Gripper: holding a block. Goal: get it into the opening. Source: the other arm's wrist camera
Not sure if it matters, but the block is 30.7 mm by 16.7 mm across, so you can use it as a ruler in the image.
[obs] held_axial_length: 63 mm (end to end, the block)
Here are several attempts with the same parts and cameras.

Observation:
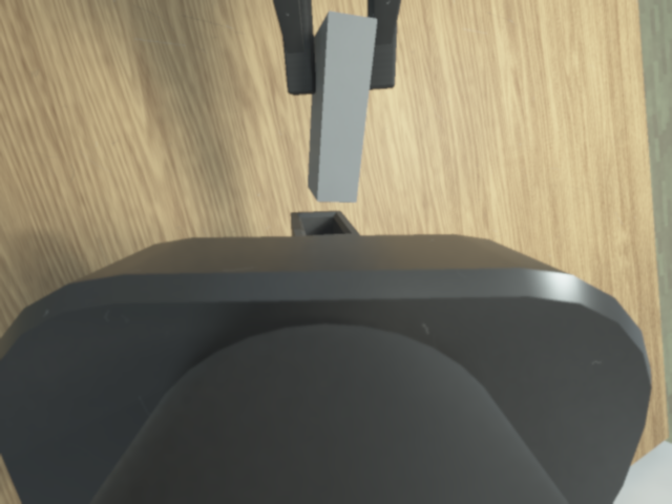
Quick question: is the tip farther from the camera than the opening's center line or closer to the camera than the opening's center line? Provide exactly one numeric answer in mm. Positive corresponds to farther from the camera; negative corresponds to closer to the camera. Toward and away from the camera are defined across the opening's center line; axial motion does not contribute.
0.0

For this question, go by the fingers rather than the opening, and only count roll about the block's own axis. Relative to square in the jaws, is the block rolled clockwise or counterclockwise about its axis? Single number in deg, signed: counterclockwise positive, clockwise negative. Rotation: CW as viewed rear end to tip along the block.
21

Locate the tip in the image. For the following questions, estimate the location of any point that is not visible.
[329, 194]

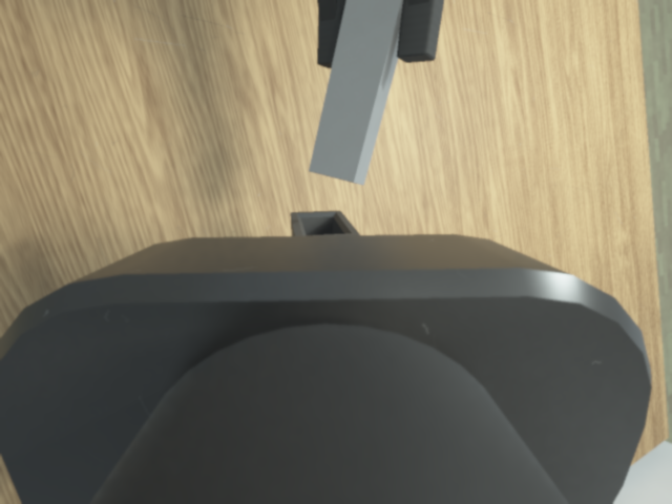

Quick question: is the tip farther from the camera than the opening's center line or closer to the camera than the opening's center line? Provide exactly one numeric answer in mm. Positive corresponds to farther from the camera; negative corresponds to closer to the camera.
-15.4

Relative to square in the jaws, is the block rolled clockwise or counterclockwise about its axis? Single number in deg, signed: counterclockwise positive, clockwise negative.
19

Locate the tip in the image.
[339, 179]

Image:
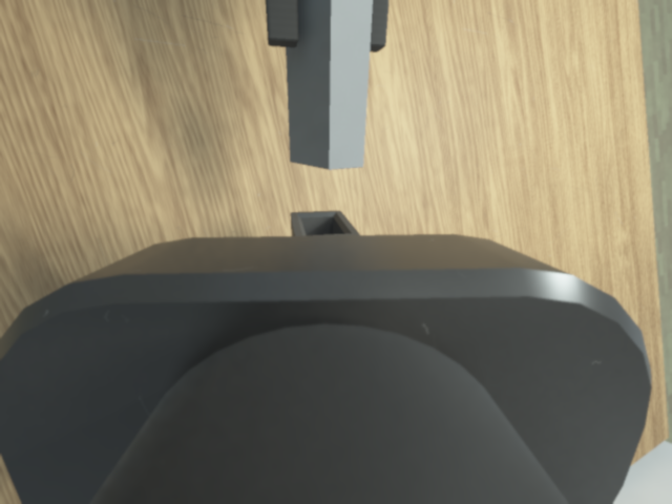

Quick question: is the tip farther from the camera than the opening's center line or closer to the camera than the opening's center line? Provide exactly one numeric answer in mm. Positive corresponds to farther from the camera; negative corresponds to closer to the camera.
-5.6

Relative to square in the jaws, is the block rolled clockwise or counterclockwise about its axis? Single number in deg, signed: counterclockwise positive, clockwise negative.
25

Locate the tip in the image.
[324, 164]

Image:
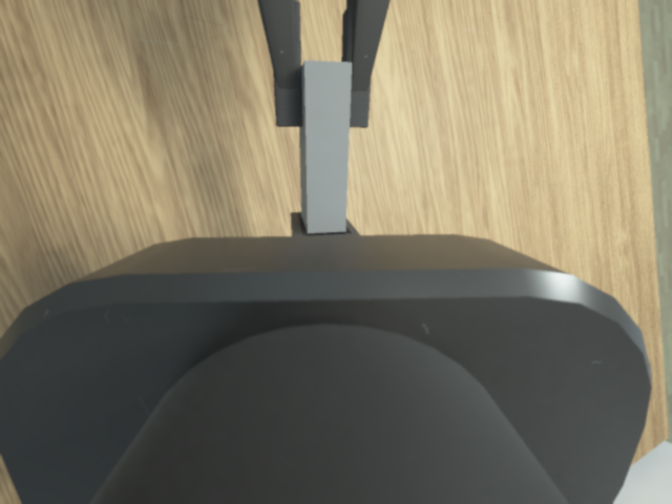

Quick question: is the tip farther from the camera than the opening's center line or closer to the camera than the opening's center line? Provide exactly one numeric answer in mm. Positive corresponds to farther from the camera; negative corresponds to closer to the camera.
0.0

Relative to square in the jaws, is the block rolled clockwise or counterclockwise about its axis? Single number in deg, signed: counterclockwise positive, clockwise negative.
0

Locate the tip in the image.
[321, 222]

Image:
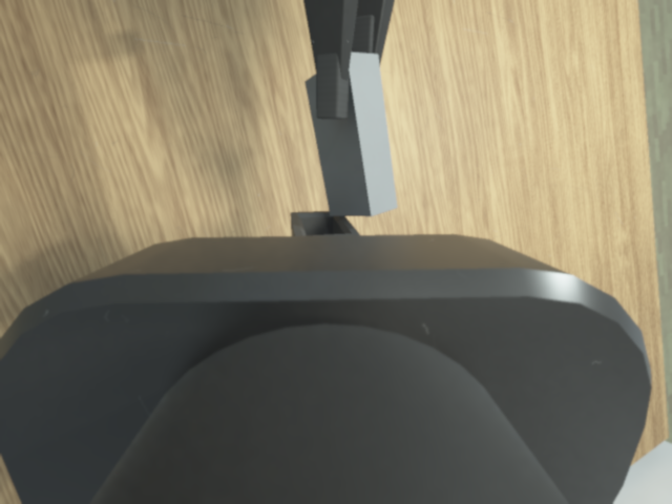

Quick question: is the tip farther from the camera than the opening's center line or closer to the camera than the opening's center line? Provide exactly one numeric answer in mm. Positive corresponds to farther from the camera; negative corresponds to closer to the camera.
5.1

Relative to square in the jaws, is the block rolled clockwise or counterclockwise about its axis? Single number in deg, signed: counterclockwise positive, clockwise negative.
-28

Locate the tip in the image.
[361, 212]

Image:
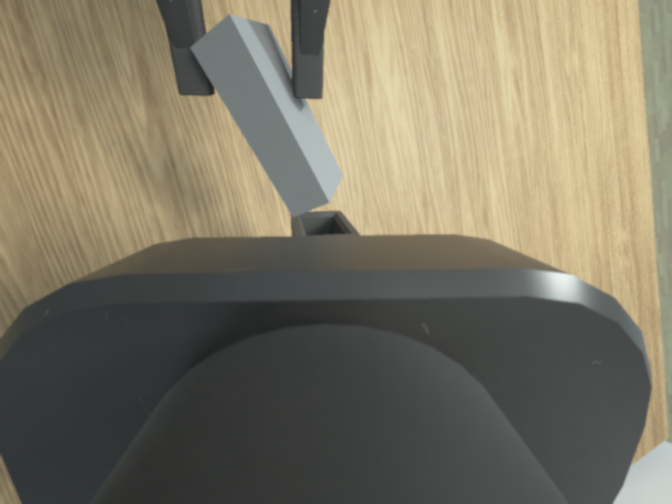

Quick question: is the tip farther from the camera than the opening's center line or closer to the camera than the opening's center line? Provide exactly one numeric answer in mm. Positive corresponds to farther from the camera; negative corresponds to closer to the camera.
-9.9

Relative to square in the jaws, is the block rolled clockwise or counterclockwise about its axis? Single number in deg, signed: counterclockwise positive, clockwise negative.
-25

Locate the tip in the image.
[320, 195]

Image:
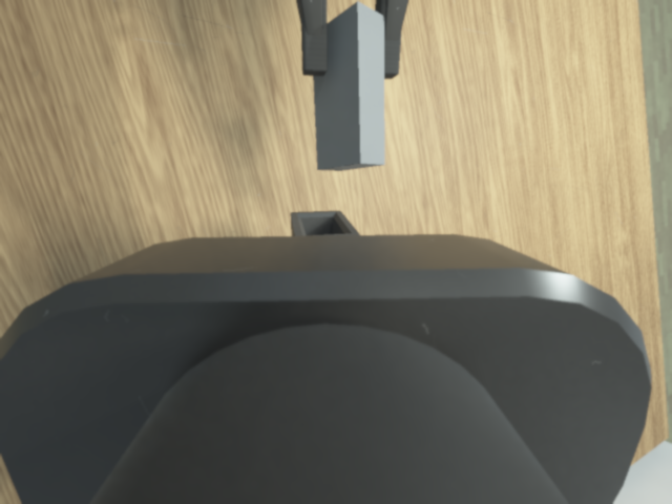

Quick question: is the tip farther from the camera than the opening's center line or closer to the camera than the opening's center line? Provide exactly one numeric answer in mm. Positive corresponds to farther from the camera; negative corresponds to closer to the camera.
16.2

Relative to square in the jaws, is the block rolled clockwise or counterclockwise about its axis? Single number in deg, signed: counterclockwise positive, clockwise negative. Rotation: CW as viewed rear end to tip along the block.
31

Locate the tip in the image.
[349, 167]
